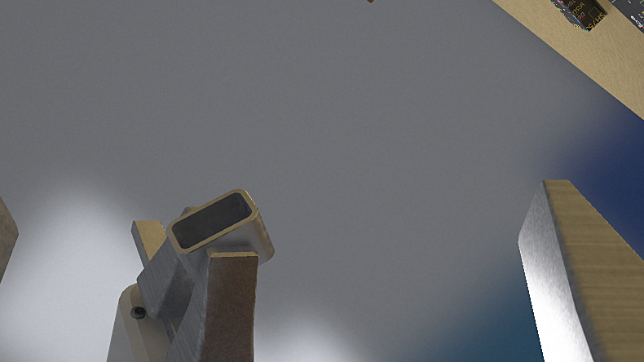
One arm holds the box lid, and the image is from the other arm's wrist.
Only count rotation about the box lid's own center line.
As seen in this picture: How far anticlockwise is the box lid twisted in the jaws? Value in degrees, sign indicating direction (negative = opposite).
2
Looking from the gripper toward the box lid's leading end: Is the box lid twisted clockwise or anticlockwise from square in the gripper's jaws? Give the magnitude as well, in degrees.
Clockwise, 2°
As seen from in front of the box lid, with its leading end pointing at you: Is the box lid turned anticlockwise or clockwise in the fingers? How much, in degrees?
Anticlockwise, 2°
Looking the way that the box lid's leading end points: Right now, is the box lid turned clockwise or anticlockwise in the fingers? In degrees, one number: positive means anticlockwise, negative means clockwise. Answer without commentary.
-2
